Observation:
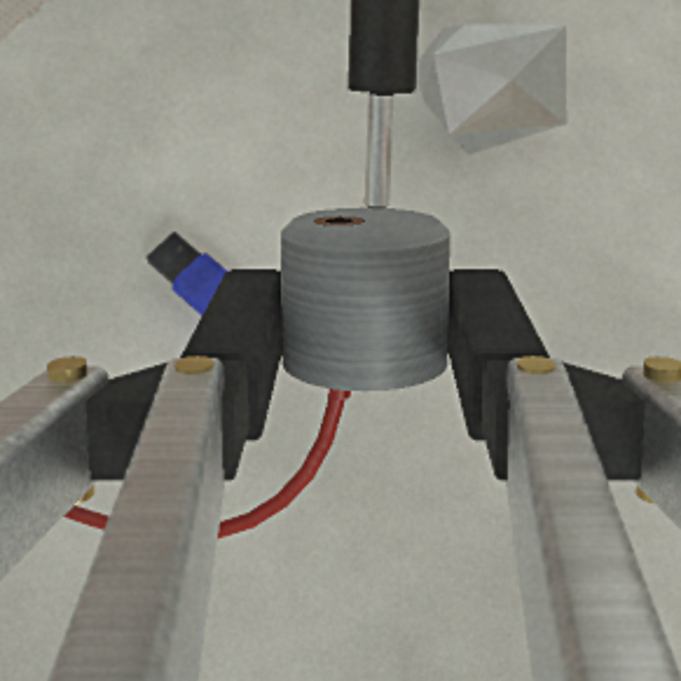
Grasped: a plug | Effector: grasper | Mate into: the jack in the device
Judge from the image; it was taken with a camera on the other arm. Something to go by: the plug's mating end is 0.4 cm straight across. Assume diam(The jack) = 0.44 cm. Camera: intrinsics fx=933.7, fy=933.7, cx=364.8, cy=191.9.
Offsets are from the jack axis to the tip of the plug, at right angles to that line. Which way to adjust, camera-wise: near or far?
Far.
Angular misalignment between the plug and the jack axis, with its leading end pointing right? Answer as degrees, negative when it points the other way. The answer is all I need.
-2
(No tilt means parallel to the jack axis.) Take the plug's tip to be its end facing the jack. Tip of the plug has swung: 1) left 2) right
1
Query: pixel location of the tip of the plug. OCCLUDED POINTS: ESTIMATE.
[377, 207]
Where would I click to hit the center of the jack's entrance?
[339, 221]
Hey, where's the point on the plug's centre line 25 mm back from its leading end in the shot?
[383, 43]
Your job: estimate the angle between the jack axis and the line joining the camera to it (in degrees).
79°
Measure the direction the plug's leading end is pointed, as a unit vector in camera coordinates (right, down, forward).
[-0.04, 0.98, 0.18]
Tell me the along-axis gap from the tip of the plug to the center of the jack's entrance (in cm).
0.3 cm
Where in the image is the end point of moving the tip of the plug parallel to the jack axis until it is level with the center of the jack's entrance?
[377, 224]
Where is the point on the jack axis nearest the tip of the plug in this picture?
[338, 204]
